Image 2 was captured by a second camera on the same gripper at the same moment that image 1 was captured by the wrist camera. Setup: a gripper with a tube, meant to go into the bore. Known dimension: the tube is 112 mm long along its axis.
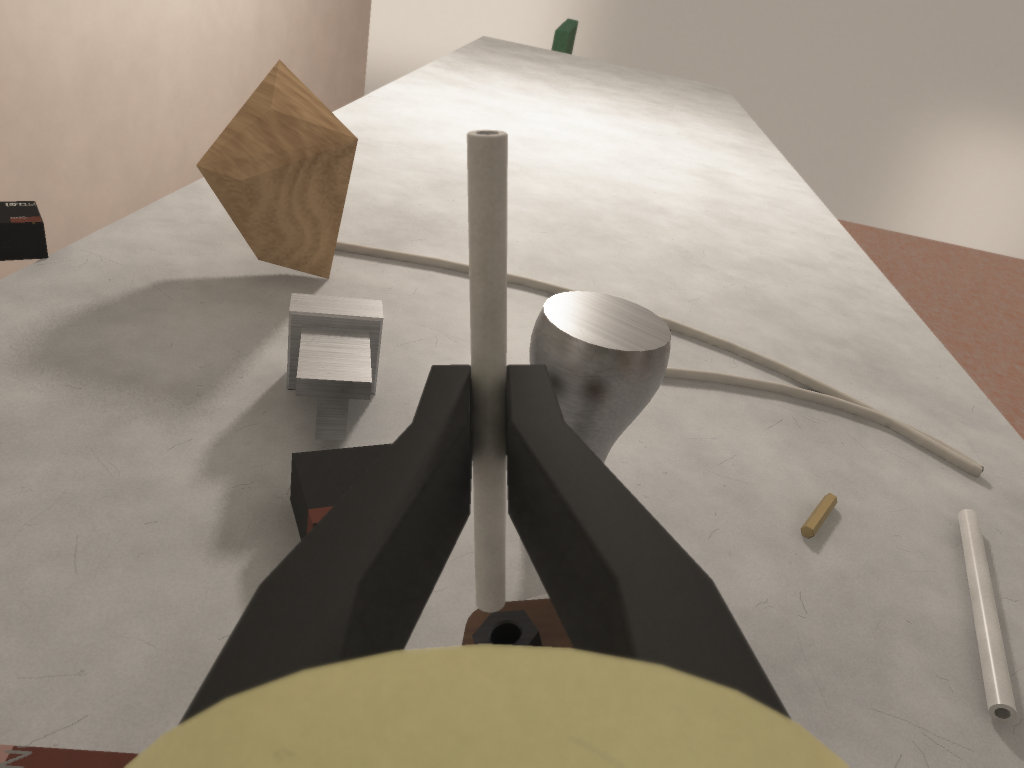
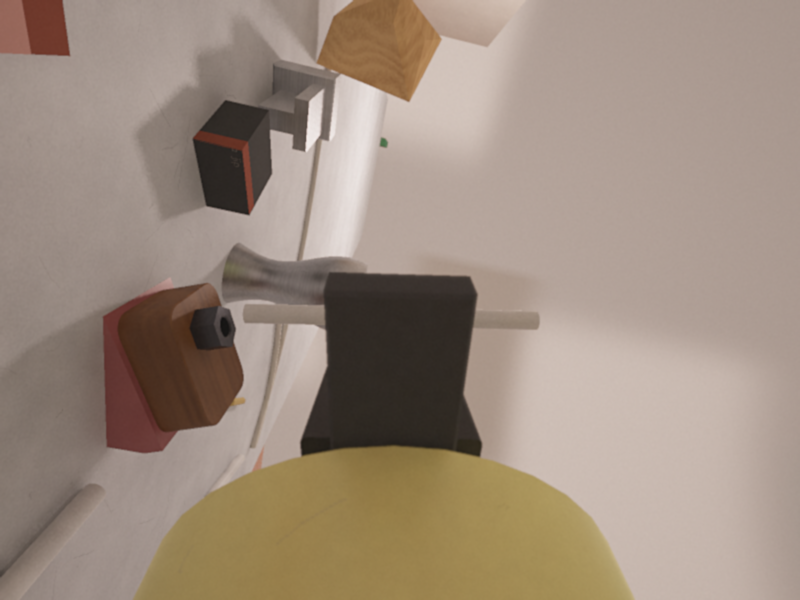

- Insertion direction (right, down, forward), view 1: [0.20, 0.86, 0.46]
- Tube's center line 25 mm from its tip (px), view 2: (312, 315)
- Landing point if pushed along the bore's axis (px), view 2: (227, 316)
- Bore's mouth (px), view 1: (505, 633)
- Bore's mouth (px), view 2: (225, 326)
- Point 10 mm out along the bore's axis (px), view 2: (251, 322)
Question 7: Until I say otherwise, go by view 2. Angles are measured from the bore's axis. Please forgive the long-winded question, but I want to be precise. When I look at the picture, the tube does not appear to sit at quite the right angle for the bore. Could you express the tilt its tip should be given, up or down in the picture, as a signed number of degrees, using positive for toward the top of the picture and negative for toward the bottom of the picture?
-10°
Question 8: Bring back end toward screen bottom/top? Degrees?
Toward screen top, 10°
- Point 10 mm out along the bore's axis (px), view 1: (496, 603)
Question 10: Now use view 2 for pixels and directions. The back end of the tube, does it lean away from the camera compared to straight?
Yes
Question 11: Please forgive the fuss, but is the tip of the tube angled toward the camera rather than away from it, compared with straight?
Yes
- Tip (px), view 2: (245, 313)
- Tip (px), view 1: (490, 601)
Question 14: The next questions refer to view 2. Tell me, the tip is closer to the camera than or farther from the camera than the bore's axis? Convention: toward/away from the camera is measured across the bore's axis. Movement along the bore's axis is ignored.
Farther
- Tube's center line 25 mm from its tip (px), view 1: (489, 520)
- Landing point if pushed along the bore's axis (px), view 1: (496, 622)
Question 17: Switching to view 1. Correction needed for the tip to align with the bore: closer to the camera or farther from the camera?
Closer
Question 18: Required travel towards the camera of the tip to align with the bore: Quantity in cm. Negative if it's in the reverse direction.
0.4
